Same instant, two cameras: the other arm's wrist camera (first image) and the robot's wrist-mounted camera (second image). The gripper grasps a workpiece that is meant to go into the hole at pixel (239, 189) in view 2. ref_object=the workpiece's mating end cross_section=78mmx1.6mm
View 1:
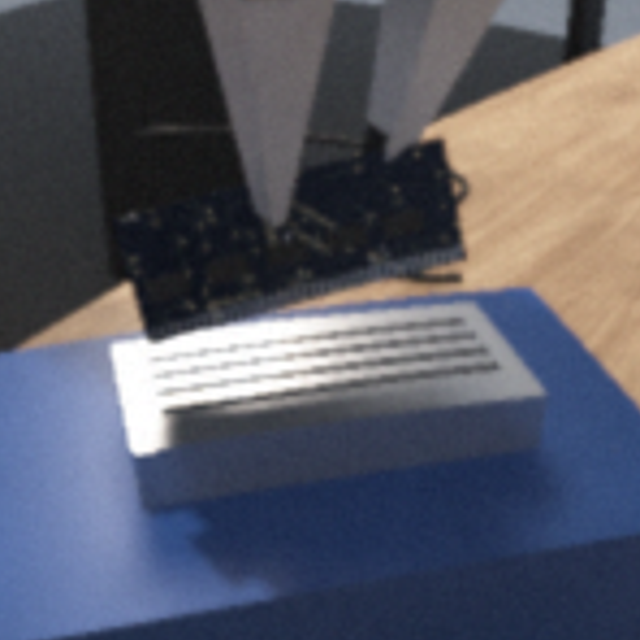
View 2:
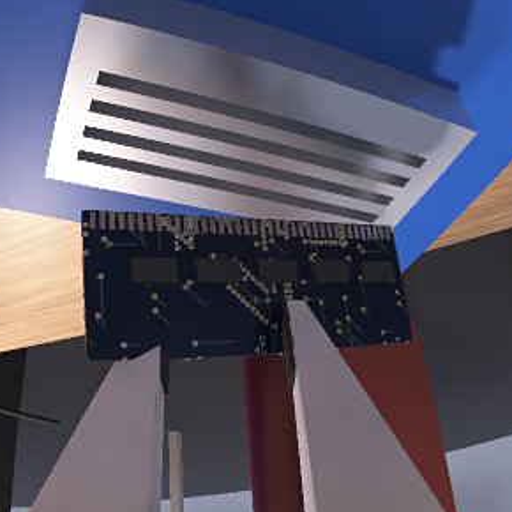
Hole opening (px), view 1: (310, 338)
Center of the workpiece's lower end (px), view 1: (310, 300)
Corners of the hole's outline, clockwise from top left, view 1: (145, 357), (461, 317), (467, 324), (147, 364)
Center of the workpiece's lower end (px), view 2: (255, 219)
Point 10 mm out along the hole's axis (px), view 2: (242, 220)
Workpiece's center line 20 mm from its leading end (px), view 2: (266, 306)
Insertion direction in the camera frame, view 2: [-0.06, -0.78, 0.63]
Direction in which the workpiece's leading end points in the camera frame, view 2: [-0.10, -0.94, 0.34]
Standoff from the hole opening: 13 mm
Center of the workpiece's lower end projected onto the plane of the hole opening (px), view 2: (250, 178)
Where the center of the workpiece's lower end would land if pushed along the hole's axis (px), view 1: (310, 347)
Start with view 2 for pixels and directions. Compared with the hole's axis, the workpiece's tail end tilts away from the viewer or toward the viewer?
Away
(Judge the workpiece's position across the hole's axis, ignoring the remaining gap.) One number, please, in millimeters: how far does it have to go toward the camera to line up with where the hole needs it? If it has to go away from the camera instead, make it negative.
-3 mm
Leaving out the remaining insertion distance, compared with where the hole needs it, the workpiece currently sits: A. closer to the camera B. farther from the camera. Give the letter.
A
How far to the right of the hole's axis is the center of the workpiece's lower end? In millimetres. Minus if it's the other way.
3
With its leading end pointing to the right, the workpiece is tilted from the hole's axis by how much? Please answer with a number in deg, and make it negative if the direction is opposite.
-1
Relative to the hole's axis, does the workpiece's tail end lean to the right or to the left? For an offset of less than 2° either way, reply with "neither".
neither
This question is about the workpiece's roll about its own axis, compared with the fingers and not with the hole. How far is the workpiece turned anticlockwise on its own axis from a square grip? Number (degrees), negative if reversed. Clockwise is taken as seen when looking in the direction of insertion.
-23
